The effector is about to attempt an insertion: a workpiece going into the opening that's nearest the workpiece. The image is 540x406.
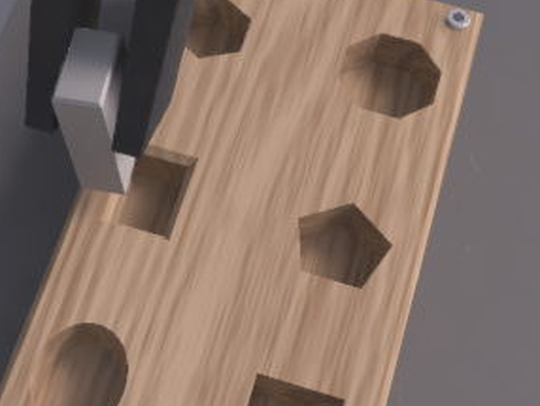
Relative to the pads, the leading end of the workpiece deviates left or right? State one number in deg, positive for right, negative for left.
6
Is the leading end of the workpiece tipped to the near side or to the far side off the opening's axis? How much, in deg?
Far side, 5°
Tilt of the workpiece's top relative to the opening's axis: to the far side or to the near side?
Near side
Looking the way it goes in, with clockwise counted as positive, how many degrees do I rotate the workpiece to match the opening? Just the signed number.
+4
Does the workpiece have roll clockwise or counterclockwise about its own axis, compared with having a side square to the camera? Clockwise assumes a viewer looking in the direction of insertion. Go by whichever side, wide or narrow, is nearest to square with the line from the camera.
Clockwise
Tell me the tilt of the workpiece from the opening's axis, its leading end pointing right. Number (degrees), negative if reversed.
8
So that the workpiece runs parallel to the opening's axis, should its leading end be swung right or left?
Left
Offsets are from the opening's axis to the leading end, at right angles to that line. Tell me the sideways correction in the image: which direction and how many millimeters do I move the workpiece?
Right, 8 mm
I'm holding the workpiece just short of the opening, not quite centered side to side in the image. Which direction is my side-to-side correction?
Rightward.
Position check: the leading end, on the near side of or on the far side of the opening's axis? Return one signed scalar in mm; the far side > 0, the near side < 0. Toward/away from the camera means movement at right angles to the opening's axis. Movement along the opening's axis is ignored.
3
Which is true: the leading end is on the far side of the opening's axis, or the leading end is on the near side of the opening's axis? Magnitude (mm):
Far side, 3 mm
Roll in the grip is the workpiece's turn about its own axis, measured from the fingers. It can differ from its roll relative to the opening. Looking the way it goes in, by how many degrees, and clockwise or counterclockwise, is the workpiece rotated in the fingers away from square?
It's rotated 4° counterclockwise away from square.
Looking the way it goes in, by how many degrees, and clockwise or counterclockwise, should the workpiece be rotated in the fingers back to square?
It should be rotated 4° clockwise back to square.
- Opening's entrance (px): (149, 189)
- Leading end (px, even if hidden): (112, 159)
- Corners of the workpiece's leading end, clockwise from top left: (102, 126), (140, 131), (123, 193), (85, 187)
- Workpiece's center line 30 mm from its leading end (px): (90, 76)
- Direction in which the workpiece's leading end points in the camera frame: [0.11, 0.33, 0.94]
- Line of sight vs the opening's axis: 32°
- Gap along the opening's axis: 6 mm
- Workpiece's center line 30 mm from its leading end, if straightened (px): (114, 64)
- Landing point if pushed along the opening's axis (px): (112, 175)
